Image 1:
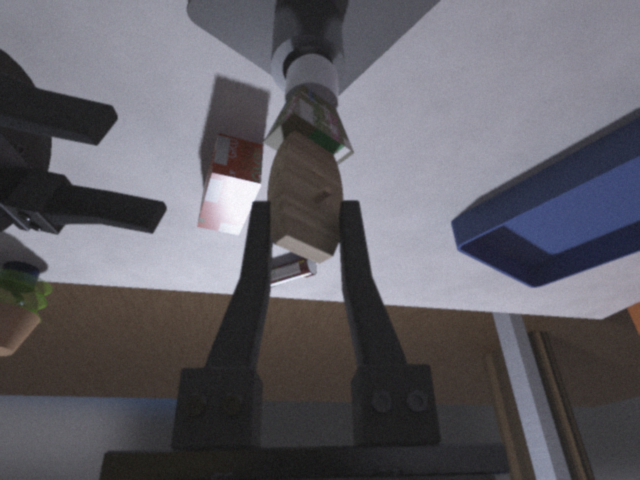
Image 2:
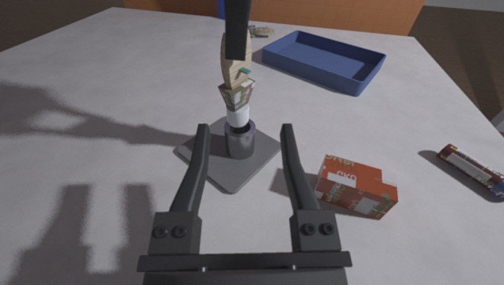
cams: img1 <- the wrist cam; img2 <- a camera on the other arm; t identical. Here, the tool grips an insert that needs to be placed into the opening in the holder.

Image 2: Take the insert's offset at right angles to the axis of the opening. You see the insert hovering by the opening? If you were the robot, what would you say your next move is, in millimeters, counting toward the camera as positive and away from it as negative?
+1.9 mm
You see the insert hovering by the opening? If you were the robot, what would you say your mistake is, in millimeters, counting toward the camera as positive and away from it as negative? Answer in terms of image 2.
-1.9 mm
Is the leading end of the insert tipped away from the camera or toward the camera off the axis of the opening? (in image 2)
away
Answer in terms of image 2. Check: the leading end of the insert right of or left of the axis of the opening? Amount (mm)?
left, 2.0 mm
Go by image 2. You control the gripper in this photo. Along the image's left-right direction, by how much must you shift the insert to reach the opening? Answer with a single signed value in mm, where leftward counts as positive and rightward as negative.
-2.0 mm
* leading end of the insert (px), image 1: (312, 73)
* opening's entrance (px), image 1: (308, 70)
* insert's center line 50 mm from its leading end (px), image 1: (308, 167)
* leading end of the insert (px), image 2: (237, 121)
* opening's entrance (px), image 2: (239, 126)
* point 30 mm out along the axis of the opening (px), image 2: (239, 100)
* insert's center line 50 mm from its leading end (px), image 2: (236, 73)
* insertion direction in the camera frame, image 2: [-0.03, 0.70, 0.71]
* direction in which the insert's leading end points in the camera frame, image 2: [-0.03, 0.67, 0.74]
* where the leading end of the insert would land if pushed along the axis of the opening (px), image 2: (237, 125)
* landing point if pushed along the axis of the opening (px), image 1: (312, 65)
